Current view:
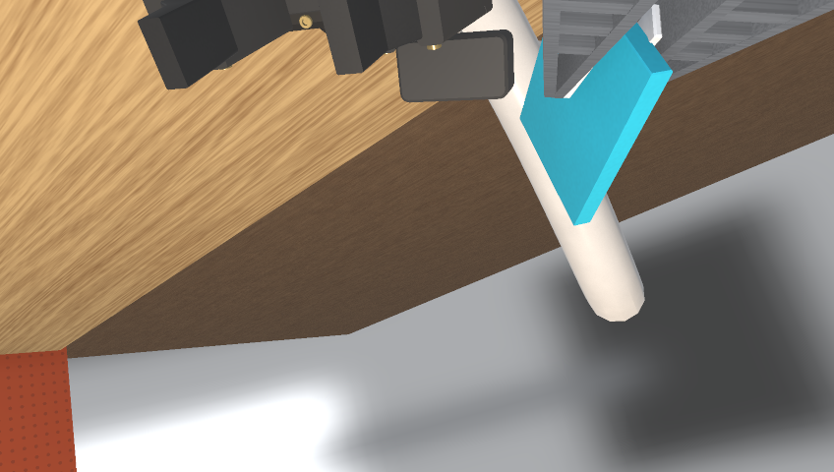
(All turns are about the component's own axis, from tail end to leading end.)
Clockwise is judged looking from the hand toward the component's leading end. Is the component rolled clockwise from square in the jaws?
no

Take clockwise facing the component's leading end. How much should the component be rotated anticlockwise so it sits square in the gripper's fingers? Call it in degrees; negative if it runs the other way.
15.3

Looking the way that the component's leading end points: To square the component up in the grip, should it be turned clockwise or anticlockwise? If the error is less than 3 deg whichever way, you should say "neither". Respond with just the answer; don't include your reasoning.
clockwise

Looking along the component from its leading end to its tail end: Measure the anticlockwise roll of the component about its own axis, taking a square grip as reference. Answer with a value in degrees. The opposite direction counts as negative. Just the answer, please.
-15.3
